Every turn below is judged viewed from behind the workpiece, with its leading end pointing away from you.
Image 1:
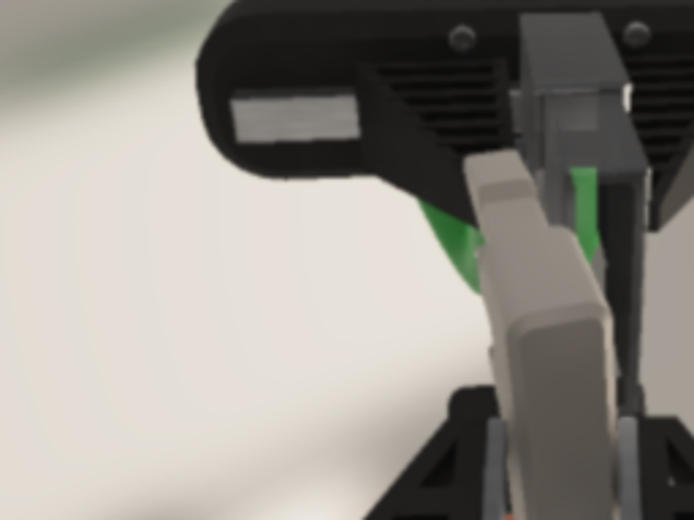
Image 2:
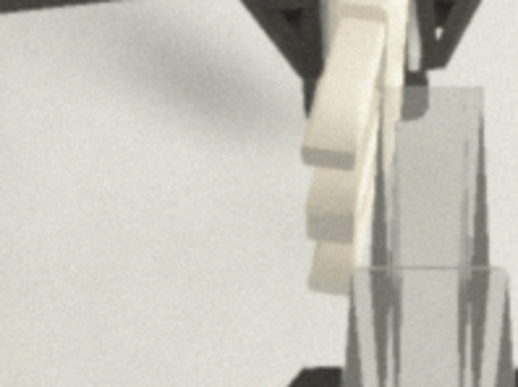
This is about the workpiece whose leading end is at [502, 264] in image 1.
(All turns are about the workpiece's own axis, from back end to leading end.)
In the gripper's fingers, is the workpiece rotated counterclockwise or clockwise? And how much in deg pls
Counterclockwise, 3.7°
